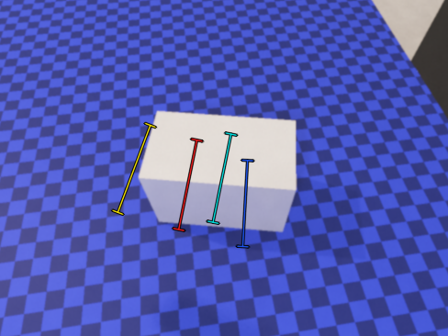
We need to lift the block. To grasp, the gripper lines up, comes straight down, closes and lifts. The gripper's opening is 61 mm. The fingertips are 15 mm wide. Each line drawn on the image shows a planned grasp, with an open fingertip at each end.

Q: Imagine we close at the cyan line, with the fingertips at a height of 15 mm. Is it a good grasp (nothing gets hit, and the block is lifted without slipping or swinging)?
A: Yes.
